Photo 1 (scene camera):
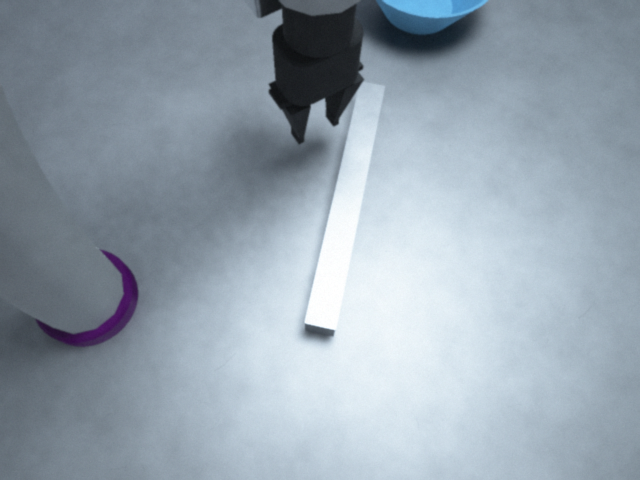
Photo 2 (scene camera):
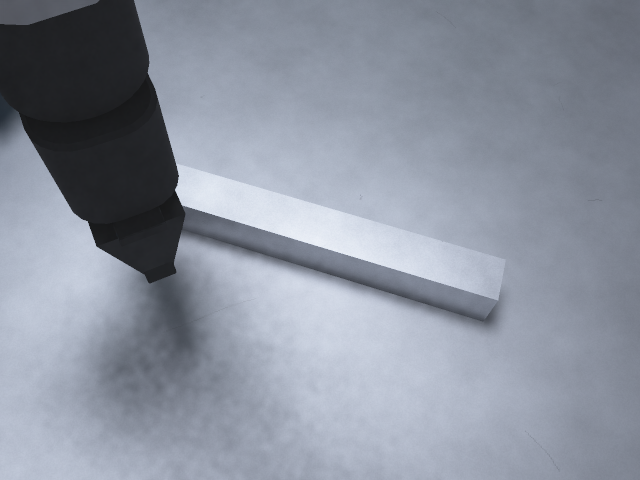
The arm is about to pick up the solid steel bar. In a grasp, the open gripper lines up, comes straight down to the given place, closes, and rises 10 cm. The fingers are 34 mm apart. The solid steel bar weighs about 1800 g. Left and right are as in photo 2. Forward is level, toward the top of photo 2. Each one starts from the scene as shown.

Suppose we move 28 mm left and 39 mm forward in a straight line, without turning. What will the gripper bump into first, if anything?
Nothing

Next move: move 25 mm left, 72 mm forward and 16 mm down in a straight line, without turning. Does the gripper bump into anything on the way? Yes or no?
Yes

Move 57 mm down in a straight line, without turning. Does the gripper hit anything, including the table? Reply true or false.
true
